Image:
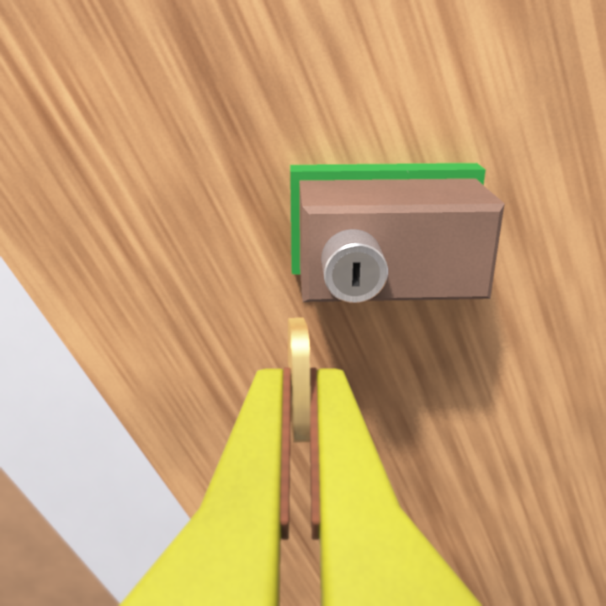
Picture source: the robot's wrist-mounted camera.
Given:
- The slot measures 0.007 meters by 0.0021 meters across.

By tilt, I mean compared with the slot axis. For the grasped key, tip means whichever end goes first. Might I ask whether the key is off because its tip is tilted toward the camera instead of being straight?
No
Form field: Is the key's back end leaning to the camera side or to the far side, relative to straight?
The back end leans 20° to the camera side.
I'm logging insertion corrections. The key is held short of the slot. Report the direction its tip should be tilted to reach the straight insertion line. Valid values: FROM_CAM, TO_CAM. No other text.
TO_CAM
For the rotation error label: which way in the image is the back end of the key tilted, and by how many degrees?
Right, 5°
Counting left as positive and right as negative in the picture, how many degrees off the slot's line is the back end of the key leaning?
-5°
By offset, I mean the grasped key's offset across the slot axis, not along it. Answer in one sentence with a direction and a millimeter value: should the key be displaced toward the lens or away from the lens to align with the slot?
It should be displaced 7.1 mm toward the lens.
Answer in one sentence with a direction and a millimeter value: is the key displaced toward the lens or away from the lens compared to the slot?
It is displaced 7.1 mm away from the lens.
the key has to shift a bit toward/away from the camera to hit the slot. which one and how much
toward, 7.1 mm
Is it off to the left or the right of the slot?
left
